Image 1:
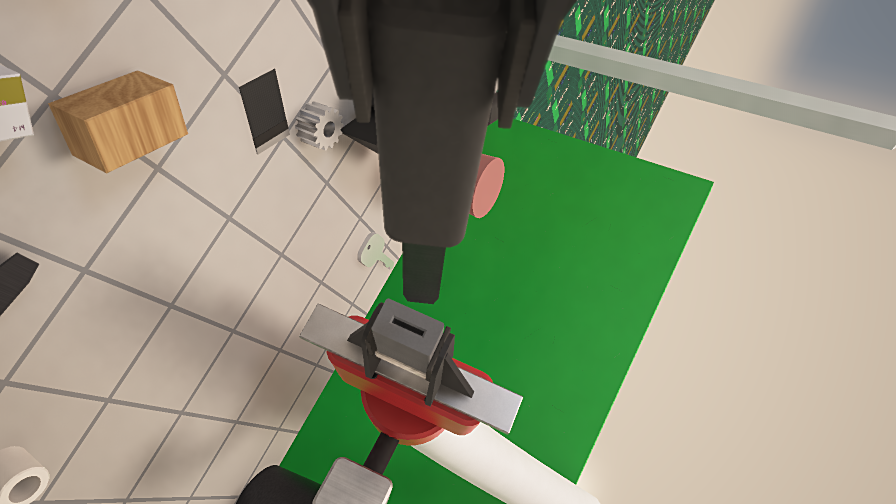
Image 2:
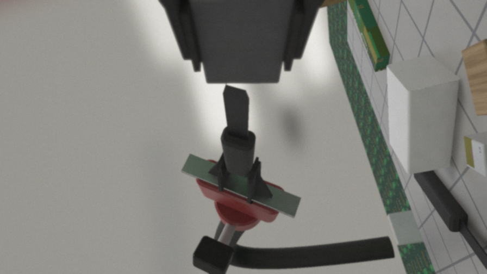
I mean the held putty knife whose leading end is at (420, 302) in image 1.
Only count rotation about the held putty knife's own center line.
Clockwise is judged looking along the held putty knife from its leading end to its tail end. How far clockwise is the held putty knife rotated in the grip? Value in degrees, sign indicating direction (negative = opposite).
-4
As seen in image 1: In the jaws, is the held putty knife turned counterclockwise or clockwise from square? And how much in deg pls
clockwise, 4 deg
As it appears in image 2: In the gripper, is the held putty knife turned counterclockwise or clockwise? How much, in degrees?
counterclockwise, 4 deg
